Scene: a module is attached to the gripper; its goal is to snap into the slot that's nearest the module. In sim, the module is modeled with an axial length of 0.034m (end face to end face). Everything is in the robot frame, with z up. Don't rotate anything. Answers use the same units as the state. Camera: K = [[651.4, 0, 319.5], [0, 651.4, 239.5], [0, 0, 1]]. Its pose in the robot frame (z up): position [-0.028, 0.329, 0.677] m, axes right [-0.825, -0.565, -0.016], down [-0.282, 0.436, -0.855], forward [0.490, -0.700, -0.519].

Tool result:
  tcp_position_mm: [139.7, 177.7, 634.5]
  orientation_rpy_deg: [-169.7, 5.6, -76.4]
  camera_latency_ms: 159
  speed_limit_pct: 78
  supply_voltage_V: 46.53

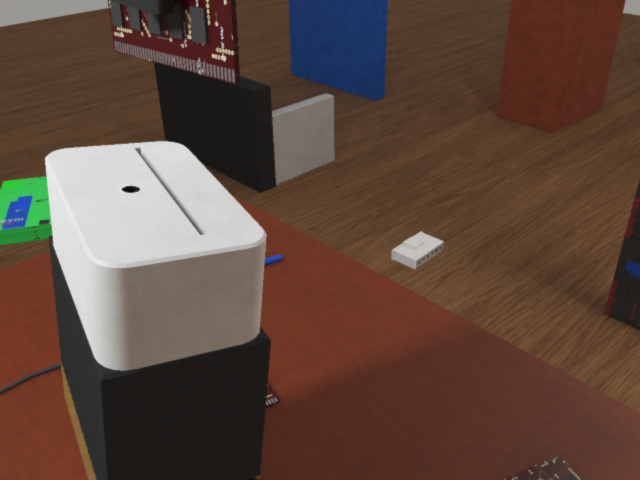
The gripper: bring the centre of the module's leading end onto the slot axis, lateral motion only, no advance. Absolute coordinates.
[143.5, 175.8, 634.5]
